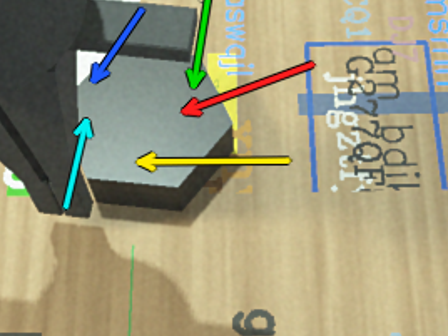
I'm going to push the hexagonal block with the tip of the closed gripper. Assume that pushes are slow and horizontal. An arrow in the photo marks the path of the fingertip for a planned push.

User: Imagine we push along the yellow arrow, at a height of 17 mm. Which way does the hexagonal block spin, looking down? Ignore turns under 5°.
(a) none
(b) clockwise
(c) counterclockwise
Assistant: b
